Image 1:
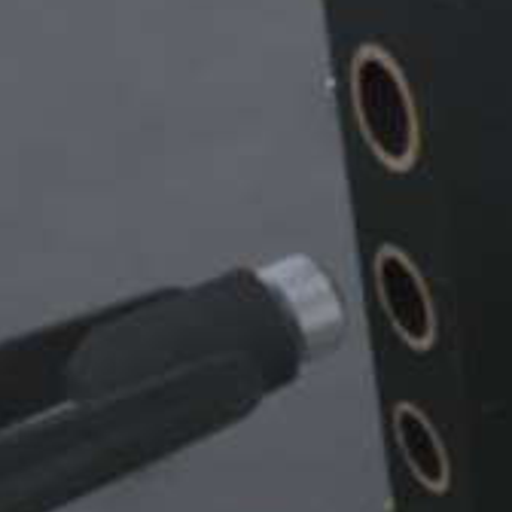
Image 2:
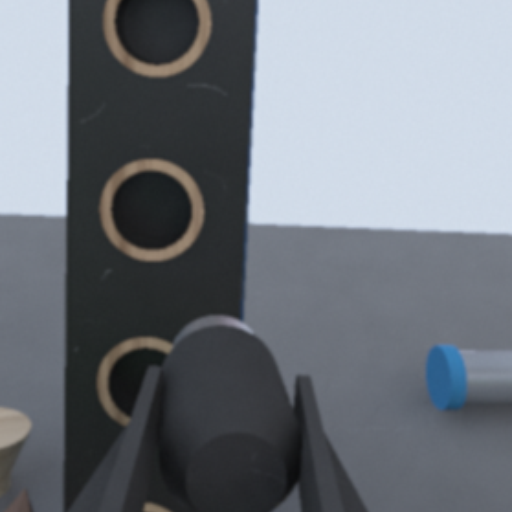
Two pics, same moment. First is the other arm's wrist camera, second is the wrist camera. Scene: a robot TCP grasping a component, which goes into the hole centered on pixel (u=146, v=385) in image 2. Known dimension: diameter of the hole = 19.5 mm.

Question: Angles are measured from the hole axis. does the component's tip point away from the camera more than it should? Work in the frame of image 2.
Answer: yes

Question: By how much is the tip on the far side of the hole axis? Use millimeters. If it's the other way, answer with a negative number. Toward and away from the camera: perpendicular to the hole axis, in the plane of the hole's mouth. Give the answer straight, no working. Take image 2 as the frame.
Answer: -21.8

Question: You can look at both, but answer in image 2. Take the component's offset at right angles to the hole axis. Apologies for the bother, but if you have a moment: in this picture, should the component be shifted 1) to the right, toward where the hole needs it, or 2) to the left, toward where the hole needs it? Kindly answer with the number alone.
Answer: 2

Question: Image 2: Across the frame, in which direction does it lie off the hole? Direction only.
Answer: right

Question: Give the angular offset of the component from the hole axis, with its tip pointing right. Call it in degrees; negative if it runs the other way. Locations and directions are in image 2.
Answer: -6

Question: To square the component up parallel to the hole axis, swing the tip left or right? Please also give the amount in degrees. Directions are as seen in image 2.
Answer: 6° right
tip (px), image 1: (327, 297)
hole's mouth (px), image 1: (404, 298)
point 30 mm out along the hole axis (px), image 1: (283, 349)
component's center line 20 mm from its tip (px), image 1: (235, 339)
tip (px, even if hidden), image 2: (215, 354)
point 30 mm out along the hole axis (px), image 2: (129, 447)
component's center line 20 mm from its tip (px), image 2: (222, 396)
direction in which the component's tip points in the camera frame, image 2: [-0.05, -0.15, 0.99]
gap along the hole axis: 25.7 mm
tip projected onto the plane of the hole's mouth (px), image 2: (218, 312)
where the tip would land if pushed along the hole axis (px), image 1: (440, 251)
